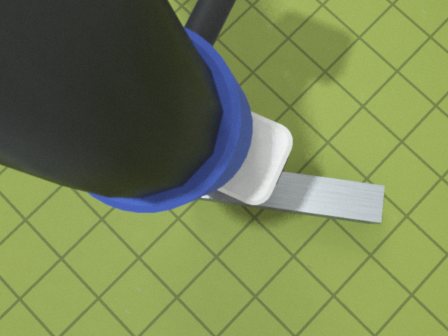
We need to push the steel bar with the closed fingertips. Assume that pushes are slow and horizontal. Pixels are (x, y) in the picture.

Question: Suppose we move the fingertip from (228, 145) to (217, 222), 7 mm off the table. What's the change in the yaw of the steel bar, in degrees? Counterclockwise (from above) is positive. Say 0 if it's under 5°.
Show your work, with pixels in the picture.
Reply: In the picture, it goes mostly down.
The center of mass is at (283, 192).
The push's line passes left of the center of mass.
Pushing down, left of the center of mass, turns it counterclockwise.
Answer: 38
